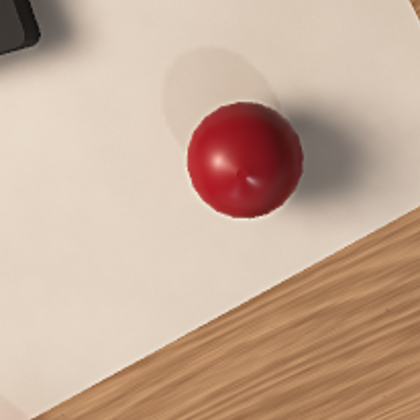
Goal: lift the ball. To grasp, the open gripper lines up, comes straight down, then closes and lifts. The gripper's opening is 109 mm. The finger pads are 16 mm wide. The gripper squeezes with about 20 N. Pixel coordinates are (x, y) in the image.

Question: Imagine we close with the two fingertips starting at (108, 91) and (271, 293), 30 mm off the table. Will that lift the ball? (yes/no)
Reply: no
